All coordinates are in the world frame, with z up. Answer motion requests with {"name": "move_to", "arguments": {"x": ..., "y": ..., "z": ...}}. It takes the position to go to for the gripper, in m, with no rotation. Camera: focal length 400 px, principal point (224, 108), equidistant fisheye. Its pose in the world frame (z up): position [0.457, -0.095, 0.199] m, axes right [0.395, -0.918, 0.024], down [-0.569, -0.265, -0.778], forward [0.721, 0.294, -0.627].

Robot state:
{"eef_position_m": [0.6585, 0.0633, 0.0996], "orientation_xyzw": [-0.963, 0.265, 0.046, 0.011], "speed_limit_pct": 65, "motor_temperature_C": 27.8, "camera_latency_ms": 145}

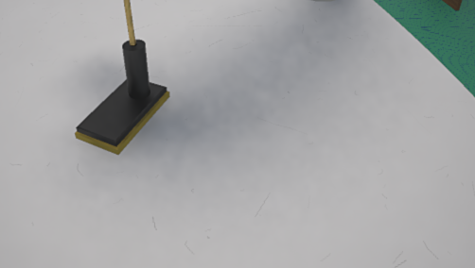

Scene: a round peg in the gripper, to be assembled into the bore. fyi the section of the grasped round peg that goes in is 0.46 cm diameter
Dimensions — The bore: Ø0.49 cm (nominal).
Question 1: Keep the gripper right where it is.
{"name": "move_to", "arguments": {"x": 0.6585, "y": 0.0633, "z": 0.0996}}
